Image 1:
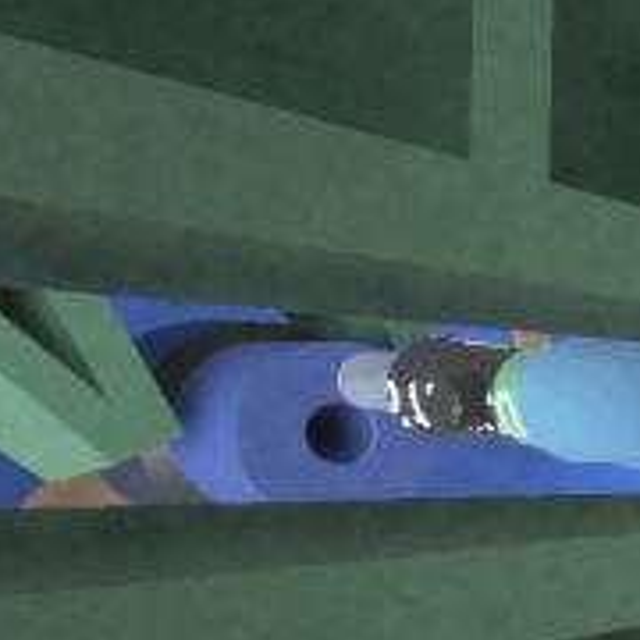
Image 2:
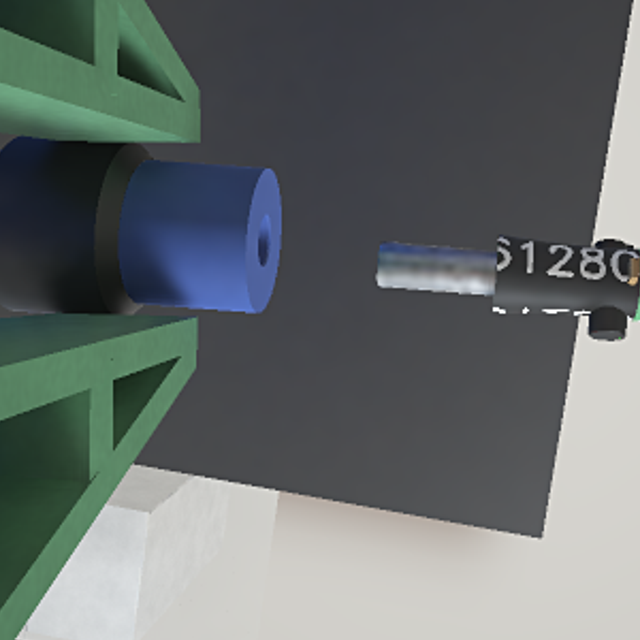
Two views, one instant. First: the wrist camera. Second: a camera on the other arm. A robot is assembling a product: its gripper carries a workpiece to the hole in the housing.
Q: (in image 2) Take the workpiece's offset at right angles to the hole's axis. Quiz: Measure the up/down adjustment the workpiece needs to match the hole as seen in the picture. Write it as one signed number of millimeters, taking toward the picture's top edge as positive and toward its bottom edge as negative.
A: +1.3 mm
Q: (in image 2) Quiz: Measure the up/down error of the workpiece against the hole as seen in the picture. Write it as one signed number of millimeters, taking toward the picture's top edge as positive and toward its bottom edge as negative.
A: -1.3 mm
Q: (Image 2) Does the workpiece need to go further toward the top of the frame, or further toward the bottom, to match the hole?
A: Further toward the top
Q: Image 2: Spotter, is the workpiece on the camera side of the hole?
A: Yes
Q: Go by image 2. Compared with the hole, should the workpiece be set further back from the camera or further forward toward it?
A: Further back
